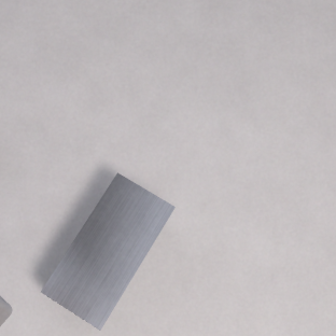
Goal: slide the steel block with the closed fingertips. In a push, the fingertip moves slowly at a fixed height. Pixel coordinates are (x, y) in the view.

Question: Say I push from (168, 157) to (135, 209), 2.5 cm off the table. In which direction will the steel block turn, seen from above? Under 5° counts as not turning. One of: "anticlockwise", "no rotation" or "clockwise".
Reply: no rotation
